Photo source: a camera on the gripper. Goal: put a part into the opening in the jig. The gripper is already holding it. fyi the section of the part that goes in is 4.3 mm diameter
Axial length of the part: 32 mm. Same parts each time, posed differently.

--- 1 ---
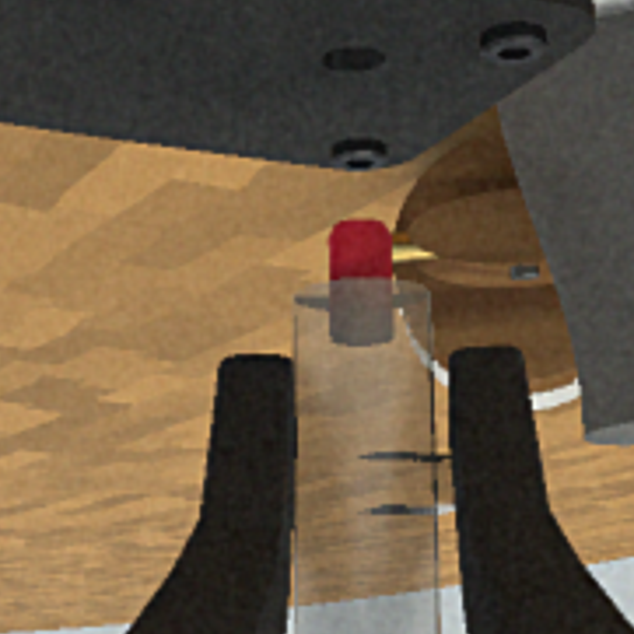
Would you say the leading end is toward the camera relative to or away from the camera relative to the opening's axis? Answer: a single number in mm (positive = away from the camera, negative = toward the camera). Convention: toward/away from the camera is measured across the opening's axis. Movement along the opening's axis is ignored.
1.2
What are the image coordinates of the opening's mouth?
(353, 59)

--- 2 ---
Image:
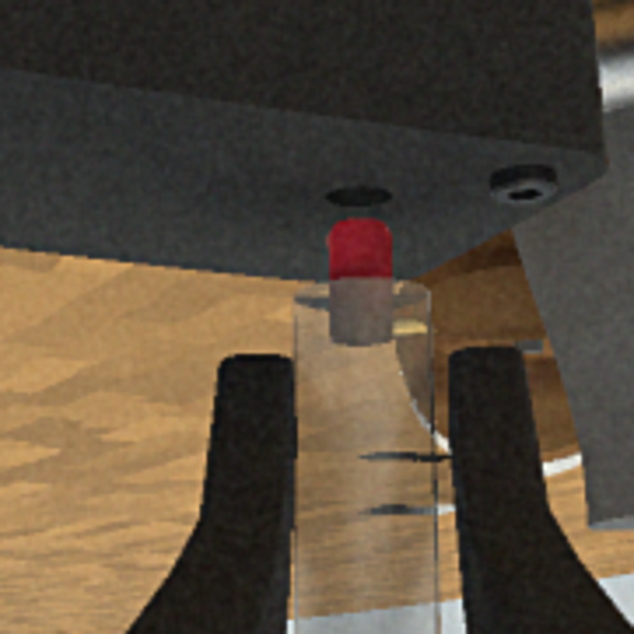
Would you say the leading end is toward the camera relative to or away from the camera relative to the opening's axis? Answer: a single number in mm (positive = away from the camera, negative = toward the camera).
0.0
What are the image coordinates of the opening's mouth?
(358, 196)
